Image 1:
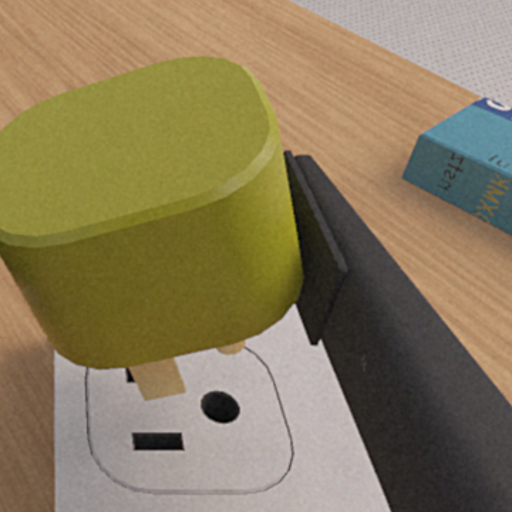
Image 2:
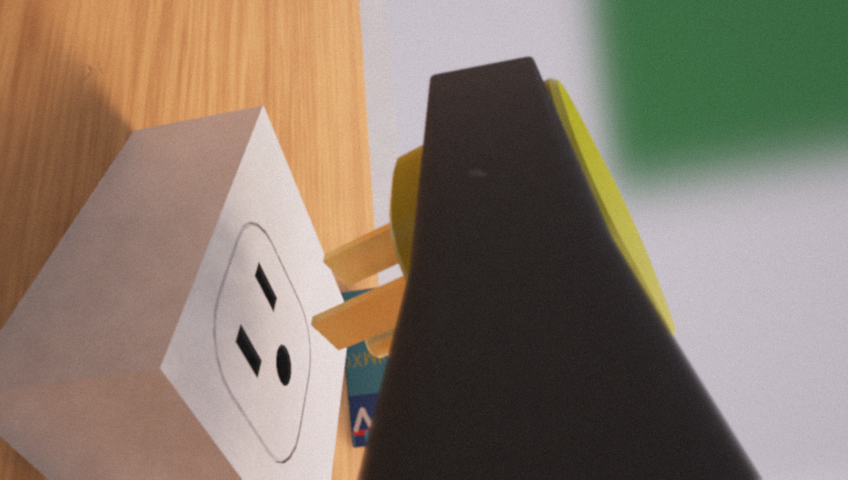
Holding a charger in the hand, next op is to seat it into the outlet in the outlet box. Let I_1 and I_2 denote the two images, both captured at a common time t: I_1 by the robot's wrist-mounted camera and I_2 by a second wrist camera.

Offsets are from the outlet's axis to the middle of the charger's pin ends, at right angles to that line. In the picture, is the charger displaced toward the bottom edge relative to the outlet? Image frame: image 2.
No
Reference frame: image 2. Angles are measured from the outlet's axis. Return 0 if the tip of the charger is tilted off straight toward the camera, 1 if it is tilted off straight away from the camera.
1
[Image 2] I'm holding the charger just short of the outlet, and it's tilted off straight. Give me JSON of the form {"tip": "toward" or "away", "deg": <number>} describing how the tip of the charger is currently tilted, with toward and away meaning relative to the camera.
{"tip": "away", "deg": 15}
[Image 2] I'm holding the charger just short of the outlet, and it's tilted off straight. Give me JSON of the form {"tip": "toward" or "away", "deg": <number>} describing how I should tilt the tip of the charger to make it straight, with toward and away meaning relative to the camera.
{"tip": "toward", "deg": 15}
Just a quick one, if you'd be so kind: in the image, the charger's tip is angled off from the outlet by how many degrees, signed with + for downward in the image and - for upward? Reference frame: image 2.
+13°
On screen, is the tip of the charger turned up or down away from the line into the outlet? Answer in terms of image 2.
down
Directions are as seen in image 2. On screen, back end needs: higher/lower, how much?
Lower, 13°
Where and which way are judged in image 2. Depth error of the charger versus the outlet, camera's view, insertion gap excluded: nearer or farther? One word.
farther
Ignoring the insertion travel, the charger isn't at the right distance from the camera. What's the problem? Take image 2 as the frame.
It's too far from the camera.
